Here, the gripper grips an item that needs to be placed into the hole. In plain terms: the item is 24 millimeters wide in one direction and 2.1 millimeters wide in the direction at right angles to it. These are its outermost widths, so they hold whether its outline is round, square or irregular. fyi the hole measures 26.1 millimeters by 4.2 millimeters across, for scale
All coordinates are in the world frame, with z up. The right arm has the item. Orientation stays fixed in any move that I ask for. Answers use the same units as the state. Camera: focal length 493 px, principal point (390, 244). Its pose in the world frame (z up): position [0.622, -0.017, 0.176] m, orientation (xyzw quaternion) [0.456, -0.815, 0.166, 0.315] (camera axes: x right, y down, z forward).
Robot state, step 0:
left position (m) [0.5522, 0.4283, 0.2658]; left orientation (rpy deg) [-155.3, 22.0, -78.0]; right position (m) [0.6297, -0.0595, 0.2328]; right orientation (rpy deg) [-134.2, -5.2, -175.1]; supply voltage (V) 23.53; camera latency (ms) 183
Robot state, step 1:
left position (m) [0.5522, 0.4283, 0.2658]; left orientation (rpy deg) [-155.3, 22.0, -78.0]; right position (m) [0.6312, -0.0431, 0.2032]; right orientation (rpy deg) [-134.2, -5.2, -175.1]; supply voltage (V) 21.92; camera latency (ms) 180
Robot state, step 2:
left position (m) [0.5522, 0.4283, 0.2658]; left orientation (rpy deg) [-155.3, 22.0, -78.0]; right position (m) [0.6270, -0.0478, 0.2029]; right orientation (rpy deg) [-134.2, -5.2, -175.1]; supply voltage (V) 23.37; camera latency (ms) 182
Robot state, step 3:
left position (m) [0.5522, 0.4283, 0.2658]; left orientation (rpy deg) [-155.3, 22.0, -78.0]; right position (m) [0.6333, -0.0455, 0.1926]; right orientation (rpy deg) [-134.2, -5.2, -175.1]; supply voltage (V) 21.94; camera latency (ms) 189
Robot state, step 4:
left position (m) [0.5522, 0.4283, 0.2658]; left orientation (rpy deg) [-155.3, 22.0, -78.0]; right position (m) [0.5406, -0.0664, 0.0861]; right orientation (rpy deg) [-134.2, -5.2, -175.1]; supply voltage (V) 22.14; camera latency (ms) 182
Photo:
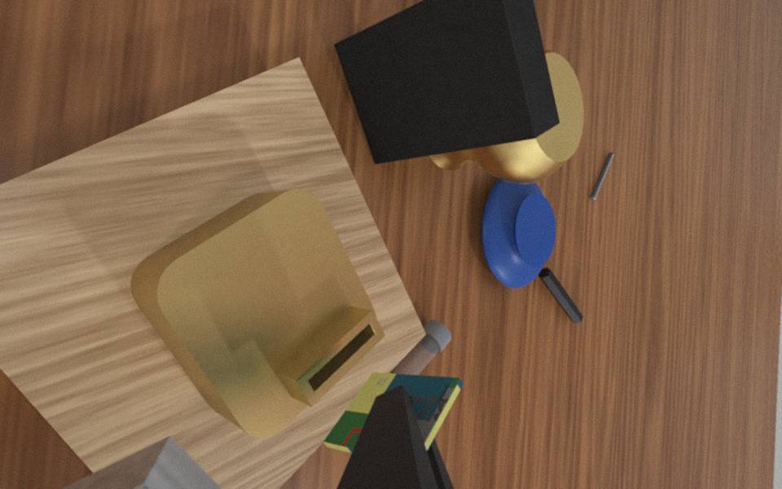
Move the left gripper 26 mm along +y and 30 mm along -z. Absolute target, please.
[0.5522, 0.4543, 0.2358]
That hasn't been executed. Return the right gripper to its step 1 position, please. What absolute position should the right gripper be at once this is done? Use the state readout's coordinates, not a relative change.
[0.6312, -0.0431, 0.2032]
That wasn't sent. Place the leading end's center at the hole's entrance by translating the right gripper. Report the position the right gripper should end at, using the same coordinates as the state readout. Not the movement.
[0.5476, -0.0768, 0.0757]
